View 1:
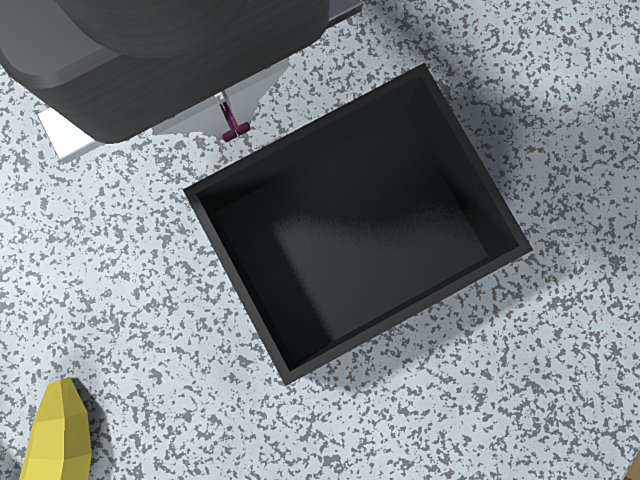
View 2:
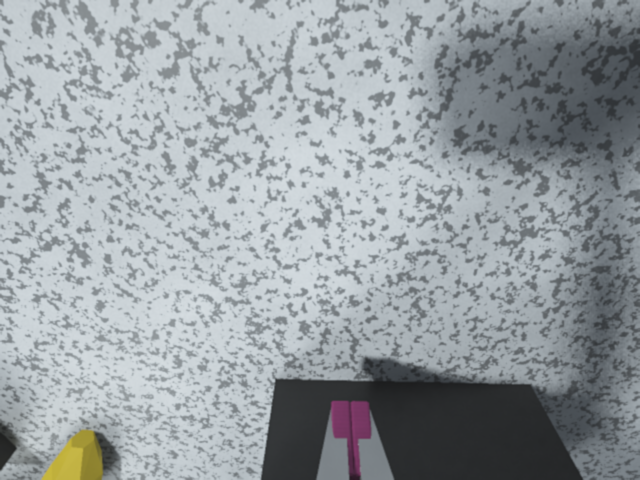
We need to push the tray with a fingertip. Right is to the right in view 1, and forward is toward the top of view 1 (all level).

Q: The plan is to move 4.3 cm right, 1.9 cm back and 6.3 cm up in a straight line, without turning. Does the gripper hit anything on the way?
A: No.
